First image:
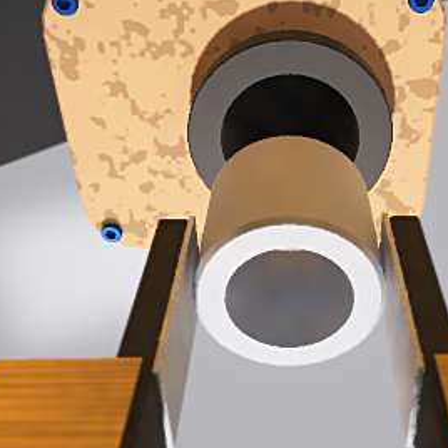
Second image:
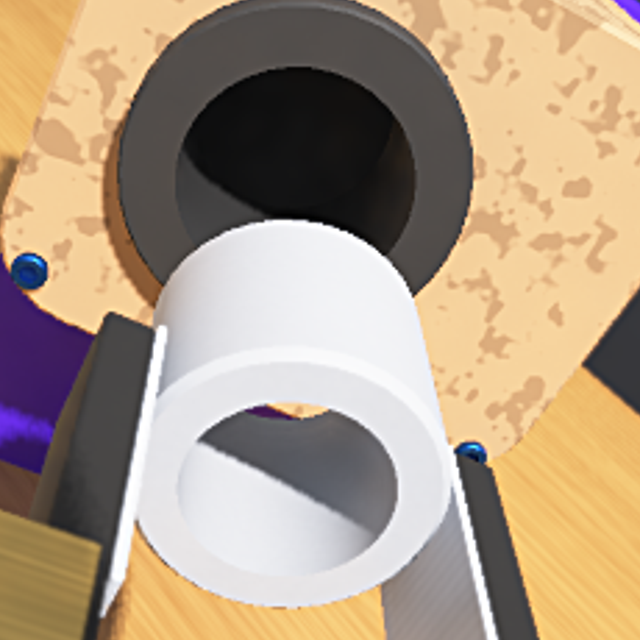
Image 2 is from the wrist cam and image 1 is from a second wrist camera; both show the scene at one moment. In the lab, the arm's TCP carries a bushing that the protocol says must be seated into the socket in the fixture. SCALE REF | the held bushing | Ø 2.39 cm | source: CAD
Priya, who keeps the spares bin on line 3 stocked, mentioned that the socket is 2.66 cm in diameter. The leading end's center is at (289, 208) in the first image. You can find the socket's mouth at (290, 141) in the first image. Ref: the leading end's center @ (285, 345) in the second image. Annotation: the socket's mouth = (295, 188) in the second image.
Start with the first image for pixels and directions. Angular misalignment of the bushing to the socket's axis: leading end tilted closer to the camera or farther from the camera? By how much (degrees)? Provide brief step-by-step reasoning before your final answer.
Leading end at (289, 208)
20 mm back along its center line: (289, 293)
If it were straight, that would be at (289, 293)
The difference has a component of 0.0 px farther from the camera
At about 6.18 px/mm, that's 0.0 / 6.18 = 0.0 mm
Its back end leans asin(0.0 / 20) = 0° that way
Final answer: 0°
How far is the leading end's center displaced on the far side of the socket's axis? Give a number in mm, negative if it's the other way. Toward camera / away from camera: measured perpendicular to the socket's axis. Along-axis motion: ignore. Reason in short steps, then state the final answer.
The first image: leading end at (289, 208), socket at (290, 141)
The second image: leading end at (285, 345), socket at (295, 188)
Let g be the gap along the axis, d the offset away from the first image's camera, and s the offset to the right in the first image
s ≈ -0.1 mm
In the first image it looks 10.0 mm out along the axis: 0.44 g + 0.9 d = 10.0
In the second image it looks 13.6 mm out along the axis: 0.37 g - 0.81 d - 0.46 s = 13.6
Solving: g = 29.4 mm, d = -3.3 mm
Final answer: -3.3
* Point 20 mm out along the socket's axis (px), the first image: (290, 195)
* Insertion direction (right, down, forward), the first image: [0.00, -0.57, 0.82]
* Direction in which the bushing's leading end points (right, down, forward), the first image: [0.00, -0.57, 0.82]
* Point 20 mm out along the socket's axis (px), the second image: (298, 269)
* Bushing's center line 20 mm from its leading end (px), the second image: (287, 483)
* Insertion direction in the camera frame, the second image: [0.00, -0.56, 0.83]
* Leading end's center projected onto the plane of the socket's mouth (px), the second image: (283, 213)
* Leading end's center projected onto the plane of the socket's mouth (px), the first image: (289, 125)
